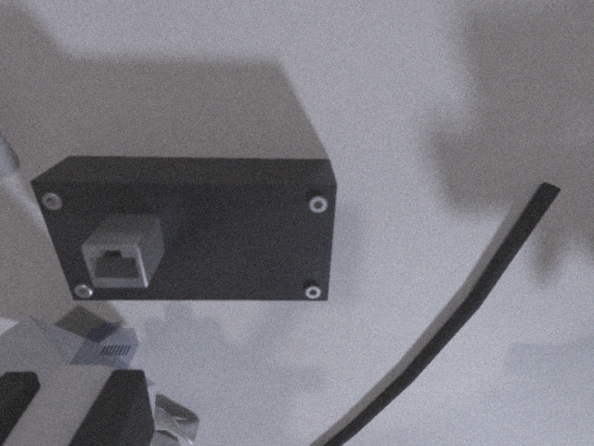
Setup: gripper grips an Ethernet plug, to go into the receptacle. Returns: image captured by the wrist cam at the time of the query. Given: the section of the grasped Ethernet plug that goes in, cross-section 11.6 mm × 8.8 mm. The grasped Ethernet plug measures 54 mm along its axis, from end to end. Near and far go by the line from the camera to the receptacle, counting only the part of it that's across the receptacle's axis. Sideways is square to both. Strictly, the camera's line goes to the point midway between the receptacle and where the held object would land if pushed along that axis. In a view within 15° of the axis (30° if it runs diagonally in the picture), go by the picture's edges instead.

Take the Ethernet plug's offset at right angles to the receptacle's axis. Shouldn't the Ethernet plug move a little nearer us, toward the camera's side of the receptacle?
Yes
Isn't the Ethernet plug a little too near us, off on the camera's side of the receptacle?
No
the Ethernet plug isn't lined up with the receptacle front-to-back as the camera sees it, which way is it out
back, away from the camera
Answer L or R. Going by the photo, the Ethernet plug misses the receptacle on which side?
R
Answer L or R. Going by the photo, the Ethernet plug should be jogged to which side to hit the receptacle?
L
